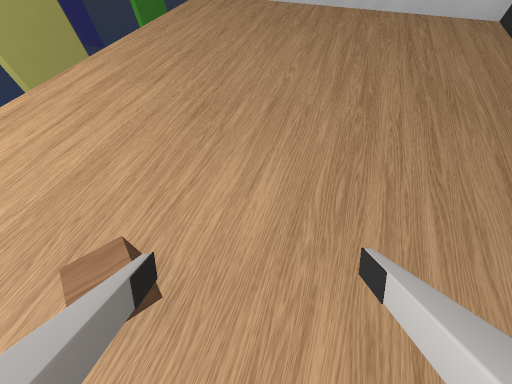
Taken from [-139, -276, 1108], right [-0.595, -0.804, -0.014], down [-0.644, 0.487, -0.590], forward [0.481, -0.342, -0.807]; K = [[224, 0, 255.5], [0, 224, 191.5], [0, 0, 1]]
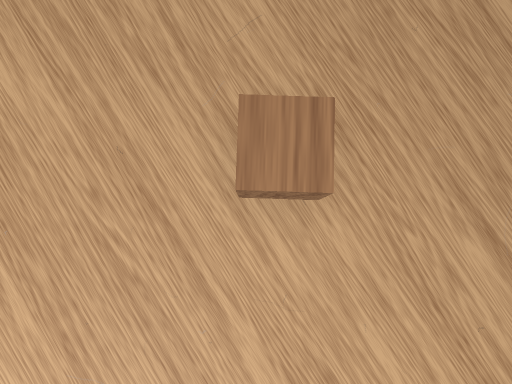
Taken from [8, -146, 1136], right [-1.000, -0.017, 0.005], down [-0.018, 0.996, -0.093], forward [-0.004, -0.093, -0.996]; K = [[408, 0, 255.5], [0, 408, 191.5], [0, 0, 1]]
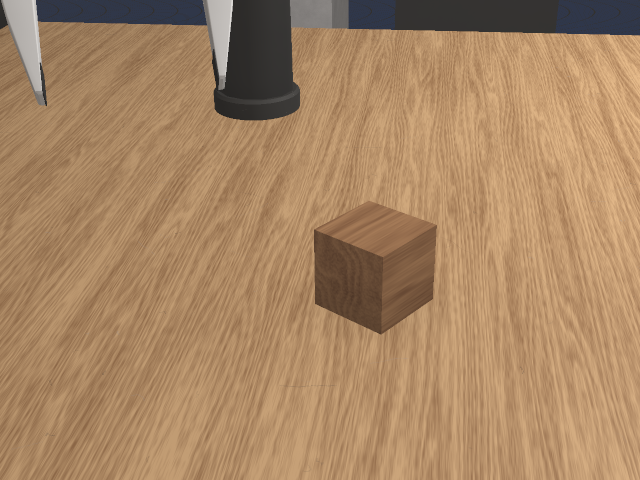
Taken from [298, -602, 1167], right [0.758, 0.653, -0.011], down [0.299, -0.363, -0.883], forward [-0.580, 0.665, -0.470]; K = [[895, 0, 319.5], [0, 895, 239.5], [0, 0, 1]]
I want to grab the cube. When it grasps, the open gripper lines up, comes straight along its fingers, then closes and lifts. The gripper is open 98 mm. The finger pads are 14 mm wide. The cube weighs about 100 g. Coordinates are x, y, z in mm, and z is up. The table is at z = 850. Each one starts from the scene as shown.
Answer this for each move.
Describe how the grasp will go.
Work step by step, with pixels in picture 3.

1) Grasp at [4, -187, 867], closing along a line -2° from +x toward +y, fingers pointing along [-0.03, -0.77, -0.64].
Open fingertips: [342, 256] and [460, 307]
Their height above the table: 17 mm
Way in: clear.
The fingers overlap it by 30 mm from their tips.
Width at the pads: 56 mm
Once gripped, the pads press on it head-on.
Weight: about 100 g
Center of mass: [374, 265]
The pads can hold that.
Answer: It's held firmly, and lifts cleanly.

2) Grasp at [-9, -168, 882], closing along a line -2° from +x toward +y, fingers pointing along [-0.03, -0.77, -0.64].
Open fingertips: [345, 222] and [460, 268]
Their height above the table: 32 mm
Way in: clear.
The fingers overlap it by 6 mm from their tips.
Width at the pads: 55 mm
Once gripped, the pads press on it head-on.
Weight: about 100 g
Center of mass: [374, 265]
The pads can hold that.
Answer: It's held firmly, and lifts cleanly.

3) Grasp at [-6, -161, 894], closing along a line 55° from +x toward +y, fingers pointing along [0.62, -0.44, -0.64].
Open fingertips: [339, 234] and [479, 216]
Their height above the table: 44 mm
Way in: a finger hits the cube at [338, 217].
Answer: A finger hits the cube on the way in.

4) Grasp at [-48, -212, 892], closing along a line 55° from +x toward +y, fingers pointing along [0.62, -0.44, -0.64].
Open fingertips: [240, 246] and [384, 228]
Their height above the table: 42 mm
Way in: a finger hits the cube at [382, 206].
Answer: A finger hits the cube on the way in.

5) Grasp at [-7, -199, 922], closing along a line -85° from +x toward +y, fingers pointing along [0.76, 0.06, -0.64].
Open fingertips: [330, 237] and [415, 180]
Their height above the table: 72 mm
Way in: clear.
Between the pads: nothing. They close 14 mm to the side of it.
Answer: The fingers miss it, and close on air.

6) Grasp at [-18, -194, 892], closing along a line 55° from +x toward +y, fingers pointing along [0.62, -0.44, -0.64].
Open fingertips: [293, 250] and [437, 232]
Their height above the table: 42 mm
Way in: clear.
The fingers overlap it by 30 mm from their tips.
Width at the pads: 69 mm
Once gripped, the pads press on it about 15° from head-on.
Weight: about 100 g
Center of mass: [374, 265]
The pads can hold that.
Answer: It's held firmly, and lifts cleanly.
